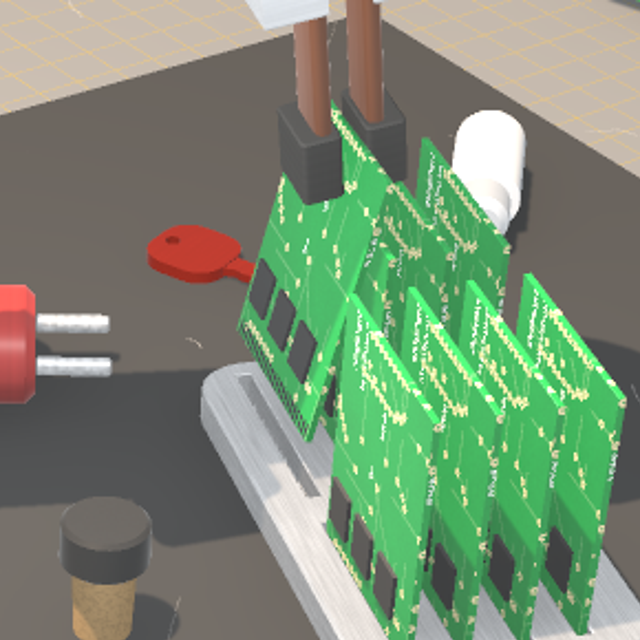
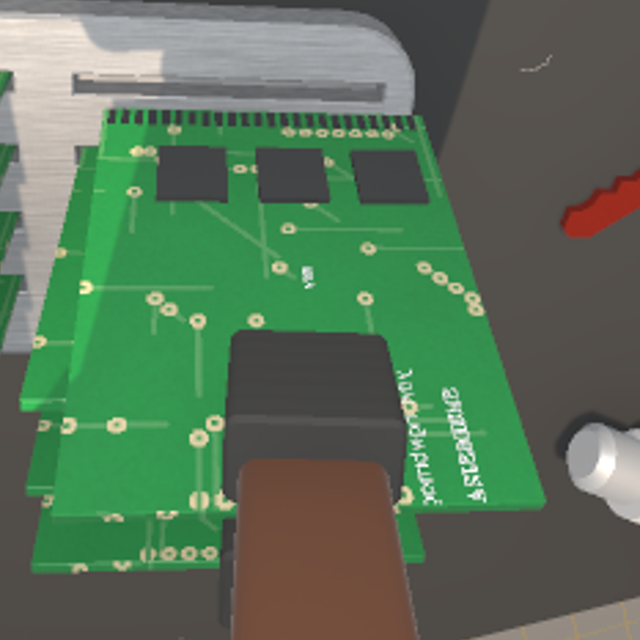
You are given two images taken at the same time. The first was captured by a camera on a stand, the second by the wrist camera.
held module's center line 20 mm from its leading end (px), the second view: (274, 203)

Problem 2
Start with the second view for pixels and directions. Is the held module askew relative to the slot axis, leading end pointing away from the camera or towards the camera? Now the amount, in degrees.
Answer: 12° towards

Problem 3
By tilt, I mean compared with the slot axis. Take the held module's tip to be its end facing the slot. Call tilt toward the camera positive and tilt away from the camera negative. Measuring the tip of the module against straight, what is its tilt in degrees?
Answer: +12°

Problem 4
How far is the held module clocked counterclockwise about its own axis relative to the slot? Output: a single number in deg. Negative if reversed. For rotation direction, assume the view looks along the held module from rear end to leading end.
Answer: 0
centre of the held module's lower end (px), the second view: (265, 115)
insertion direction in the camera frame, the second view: [-0.08, -0.43, 0.90]
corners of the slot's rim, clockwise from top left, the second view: (73, 74), (384, 85), (382, 103), (74, 94)
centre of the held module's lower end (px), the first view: (272, 384)
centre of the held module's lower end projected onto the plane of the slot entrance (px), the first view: (270, 421)
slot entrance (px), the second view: (231, 89)
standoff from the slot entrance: 1.01 cm
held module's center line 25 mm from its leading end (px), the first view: (302, 289)
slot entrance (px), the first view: (278, 433)

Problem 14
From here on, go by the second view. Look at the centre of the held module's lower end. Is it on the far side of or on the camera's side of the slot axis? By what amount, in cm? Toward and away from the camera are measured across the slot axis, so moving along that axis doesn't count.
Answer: 0.05 cm to the far side
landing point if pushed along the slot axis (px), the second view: (261, 88)
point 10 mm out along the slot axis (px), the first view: (281, 396)

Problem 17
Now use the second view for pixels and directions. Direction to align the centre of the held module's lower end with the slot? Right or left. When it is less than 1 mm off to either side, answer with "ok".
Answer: left

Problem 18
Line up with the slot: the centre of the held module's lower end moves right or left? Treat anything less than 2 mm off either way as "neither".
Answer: left
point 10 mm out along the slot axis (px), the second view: (233, 115)
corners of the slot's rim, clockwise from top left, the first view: (236, 375), (250, 373), (321, 494), (307, 496)

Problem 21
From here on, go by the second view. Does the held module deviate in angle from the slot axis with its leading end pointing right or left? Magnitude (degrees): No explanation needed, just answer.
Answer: 1° right

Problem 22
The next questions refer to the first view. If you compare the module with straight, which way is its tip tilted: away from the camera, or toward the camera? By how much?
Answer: Toward the camera, 5 degrees

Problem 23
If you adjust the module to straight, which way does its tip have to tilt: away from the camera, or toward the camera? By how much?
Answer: Away from the camera, 5 degrees
